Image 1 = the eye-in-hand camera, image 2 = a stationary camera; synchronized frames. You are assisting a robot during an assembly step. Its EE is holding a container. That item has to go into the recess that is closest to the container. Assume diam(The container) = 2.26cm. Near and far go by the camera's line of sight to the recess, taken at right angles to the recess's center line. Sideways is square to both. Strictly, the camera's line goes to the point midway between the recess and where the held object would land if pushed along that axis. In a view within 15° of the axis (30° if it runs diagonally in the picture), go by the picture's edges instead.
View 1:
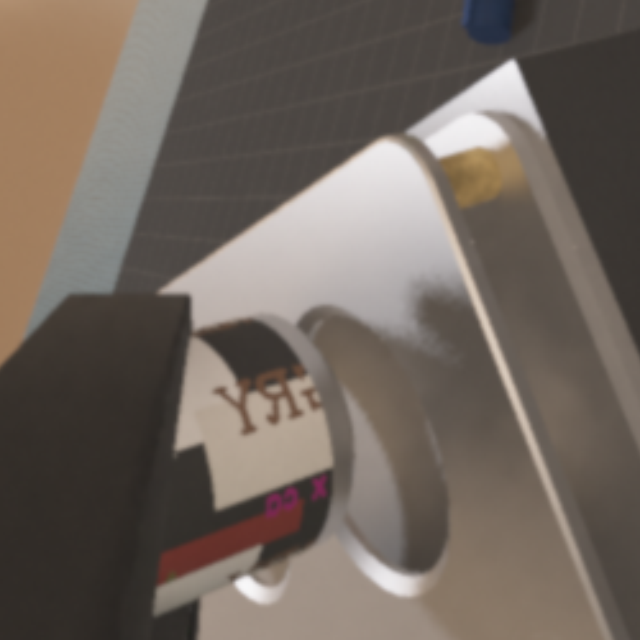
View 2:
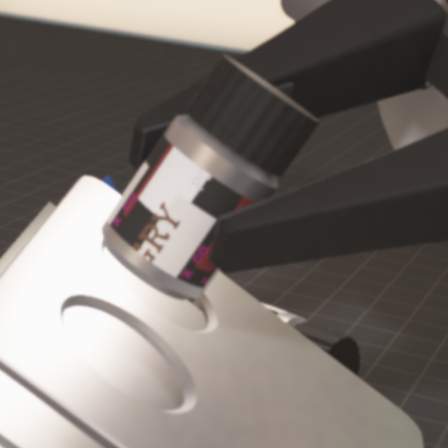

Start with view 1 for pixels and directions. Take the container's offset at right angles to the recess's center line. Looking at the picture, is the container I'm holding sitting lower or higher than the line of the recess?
higher
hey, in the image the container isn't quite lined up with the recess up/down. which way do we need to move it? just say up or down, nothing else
down
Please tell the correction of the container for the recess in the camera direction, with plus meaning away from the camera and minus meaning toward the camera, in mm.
-6 mm
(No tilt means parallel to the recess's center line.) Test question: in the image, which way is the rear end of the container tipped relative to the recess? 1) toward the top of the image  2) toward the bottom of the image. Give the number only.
1
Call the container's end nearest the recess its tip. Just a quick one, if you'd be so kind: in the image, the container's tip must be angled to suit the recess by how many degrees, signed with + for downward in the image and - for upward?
-3°
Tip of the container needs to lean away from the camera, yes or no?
No
